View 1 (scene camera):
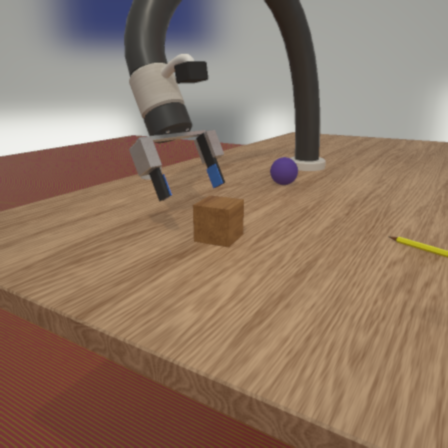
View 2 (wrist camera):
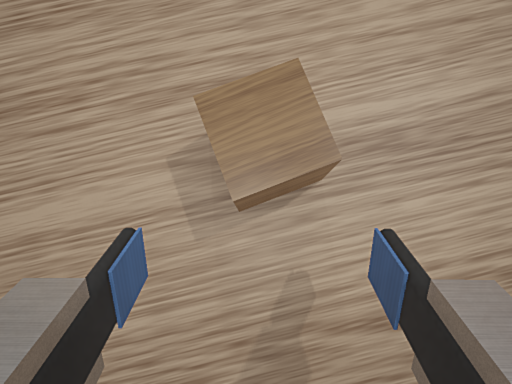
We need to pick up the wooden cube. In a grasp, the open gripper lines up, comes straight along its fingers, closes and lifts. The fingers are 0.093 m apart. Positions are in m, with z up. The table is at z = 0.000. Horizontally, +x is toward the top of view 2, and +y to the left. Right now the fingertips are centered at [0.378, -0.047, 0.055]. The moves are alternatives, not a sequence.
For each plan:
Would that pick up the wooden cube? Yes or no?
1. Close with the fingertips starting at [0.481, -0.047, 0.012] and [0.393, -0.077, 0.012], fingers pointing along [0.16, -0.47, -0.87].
Yes
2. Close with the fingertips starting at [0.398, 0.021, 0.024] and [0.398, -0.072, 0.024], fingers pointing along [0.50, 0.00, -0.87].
No
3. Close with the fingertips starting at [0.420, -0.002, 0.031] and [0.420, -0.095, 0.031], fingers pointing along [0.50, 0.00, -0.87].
Yes
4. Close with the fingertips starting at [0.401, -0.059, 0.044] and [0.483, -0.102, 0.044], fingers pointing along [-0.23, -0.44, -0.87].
No
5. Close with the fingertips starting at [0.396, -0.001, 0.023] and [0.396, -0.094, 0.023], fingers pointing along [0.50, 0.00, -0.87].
No
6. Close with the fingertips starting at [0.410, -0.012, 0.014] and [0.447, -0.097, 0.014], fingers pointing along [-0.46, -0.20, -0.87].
Yes
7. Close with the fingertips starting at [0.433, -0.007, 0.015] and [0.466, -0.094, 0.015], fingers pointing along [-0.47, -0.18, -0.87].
Yes
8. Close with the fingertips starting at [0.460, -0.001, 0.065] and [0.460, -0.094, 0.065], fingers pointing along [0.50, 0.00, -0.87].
No
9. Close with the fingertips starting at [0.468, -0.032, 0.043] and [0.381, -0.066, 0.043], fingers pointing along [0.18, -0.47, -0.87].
Yes
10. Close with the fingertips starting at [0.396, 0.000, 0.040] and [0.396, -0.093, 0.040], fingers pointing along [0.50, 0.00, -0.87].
No
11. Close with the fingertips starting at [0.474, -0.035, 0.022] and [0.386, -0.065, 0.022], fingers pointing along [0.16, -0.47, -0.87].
Yes
